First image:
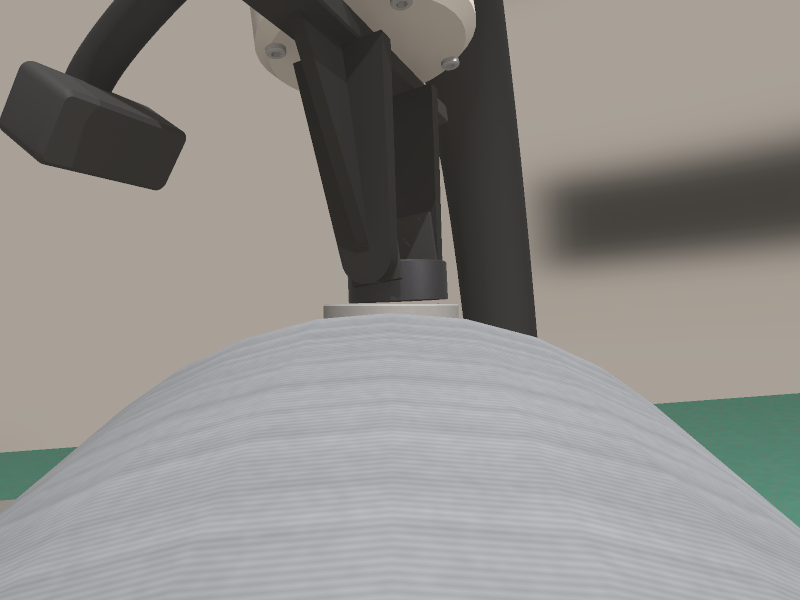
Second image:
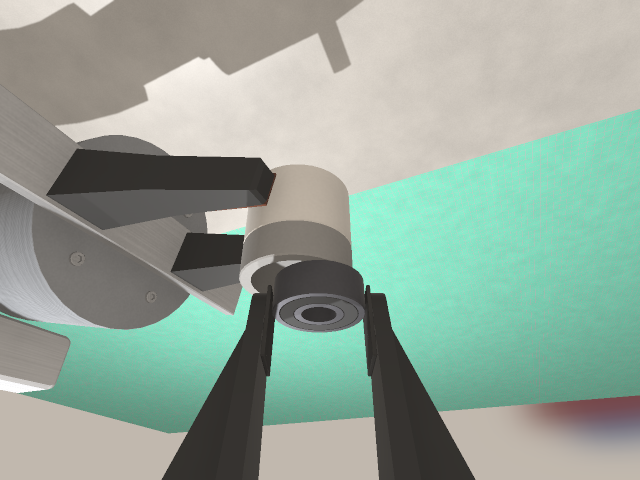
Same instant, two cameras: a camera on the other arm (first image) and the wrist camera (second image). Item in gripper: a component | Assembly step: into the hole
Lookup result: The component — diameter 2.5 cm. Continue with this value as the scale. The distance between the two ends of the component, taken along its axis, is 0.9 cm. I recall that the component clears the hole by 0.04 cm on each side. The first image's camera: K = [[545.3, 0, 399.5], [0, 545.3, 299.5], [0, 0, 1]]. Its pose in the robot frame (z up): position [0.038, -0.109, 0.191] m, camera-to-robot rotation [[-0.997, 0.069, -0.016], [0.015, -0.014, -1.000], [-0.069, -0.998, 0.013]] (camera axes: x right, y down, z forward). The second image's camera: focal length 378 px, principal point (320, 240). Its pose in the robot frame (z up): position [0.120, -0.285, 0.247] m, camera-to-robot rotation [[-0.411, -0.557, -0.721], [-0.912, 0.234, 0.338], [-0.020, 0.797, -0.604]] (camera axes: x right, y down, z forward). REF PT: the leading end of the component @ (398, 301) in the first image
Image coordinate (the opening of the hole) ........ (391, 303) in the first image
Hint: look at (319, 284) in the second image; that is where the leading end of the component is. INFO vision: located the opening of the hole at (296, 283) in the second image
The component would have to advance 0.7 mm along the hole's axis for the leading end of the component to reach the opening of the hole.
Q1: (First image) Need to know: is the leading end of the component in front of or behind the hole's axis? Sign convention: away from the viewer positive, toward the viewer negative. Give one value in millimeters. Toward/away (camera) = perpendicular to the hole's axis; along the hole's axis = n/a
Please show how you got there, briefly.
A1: The first image: leading end at (398, 301), hole at (391, 303)
The second image: leading end at (319, 284), hole at (296, 283)
Let g be the gap along the axis, d the offset away from the first image's camera, and s the offset to the right in the first image
s ≈ 1.8 mm
In the first image it looks 0.7 mm out along the axis: 1.0 g = 0.7
In the second image it looks 6.3 mm across the axis (right is positive): 0.88 d + 0.47 s = 6.3
Solving: g = 0.7 mm, d = 6.2 mm
Answer: +6.2
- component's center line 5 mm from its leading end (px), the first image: (397, 281)
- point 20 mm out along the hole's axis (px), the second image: (293, 353)
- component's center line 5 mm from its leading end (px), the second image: (318, 300)
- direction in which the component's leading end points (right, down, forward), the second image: [0.00, -0.81, 0.59]
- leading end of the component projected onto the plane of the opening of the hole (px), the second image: (319, 281)
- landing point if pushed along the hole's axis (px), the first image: (398, 303)
